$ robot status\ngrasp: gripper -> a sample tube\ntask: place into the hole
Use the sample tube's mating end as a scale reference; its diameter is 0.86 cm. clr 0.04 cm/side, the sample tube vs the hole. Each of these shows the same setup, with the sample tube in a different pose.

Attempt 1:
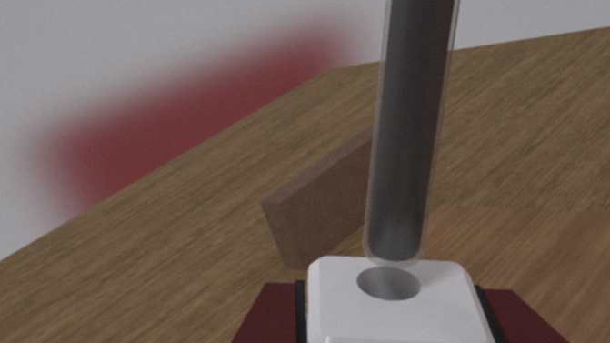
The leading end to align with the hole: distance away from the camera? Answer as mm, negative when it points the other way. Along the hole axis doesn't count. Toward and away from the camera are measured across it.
0.0
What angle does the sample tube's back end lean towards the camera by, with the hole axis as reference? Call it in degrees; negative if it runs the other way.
0
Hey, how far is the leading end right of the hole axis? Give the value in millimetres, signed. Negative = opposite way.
0.0
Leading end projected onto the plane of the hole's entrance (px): [388, 283]
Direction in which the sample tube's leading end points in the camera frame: [-0.03, 0.88, 0.48]

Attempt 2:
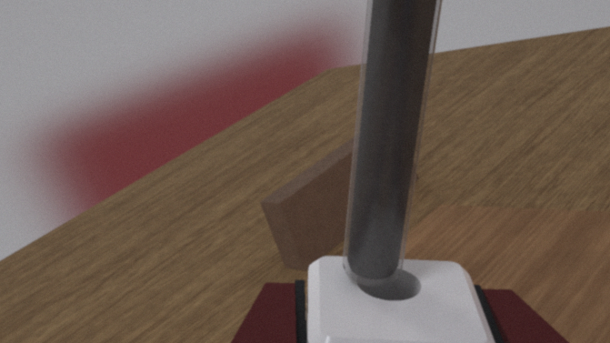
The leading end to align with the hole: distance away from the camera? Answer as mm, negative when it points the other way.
-0.1
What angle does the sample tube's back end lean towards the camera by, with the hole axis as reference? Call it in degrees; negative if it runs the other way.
3
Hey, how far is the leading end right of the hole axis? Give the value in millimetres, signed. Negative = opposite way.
-2.6
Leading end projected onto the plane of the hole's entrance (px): [370, 280]
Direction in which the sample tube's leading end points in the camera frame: [-0.03, 0.85, 0.52]

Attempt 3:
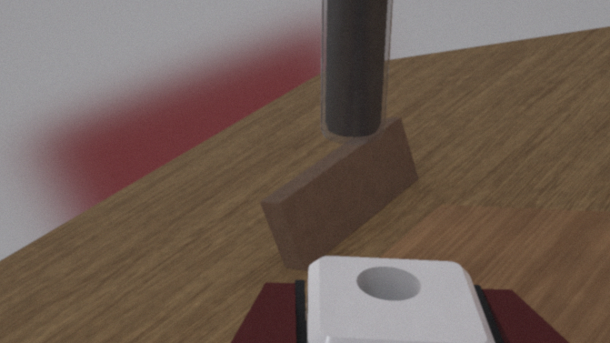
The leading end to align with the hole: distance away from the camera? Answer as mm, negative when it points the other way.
-1.2
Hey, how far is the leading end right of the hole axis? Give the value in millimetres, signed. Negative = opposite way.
-7.0
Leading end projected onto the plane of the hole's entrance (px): [341, 273]
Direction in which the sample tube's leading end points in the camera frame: [0.02, 0.88, 0.48]
